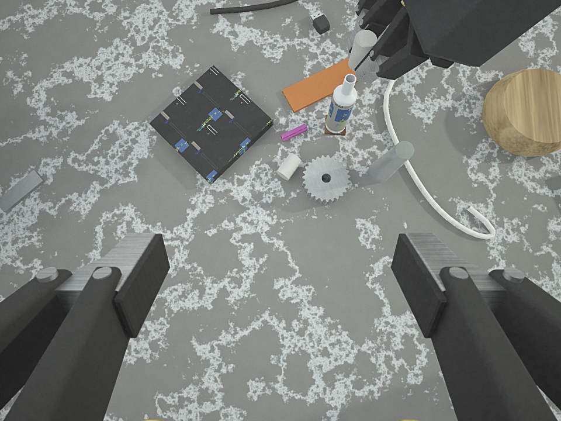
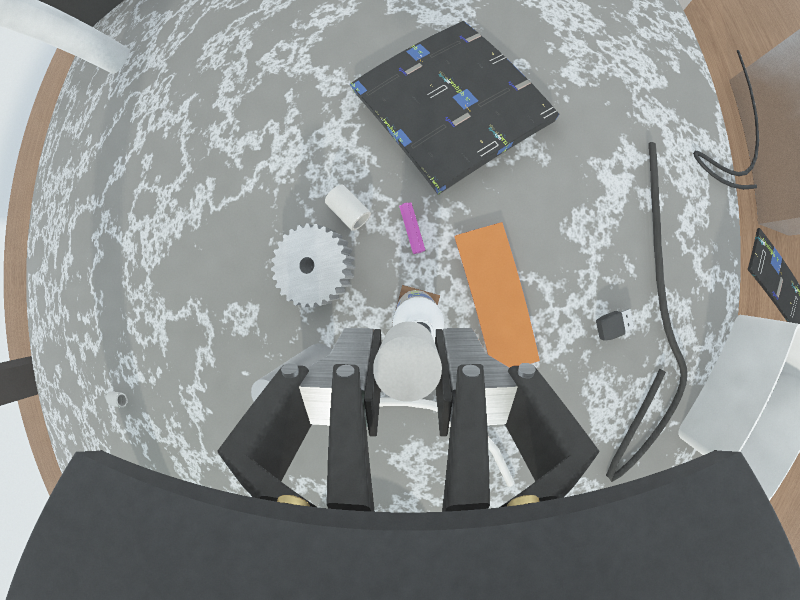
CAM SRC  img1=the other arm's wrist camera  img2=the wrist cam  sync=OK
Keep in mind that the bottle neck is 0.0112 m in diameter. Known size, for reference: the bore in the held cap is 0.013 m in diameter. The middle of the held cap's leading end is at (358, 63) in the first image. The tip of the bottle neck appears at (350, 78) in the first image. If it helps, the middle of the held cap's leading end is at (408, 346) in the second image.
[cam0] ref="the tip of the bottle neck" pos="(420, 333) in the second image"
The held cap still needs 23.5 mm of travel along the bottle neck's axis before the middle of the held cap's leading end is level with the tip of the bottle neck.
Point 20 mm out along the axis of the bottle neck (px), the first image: (355, 62)
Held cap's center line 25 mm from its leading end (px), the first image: (365, 40)
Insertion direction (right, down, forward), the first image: [0.00, 0.27, 0.96]
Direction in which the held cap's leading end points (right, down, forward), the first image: [0.02, 0.26, 0.97]
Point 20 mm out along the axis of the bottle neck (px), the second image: (421, 344)
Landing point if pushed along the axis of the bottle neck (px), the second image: (408, 333)
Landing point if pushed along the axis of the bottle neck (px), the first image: (351, 82)
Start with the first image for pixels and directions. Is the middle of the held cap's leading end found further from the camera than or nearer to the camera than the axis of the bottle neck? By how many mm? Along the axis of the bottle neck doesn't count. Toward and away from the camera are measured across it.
Nearer, 3.9 mm
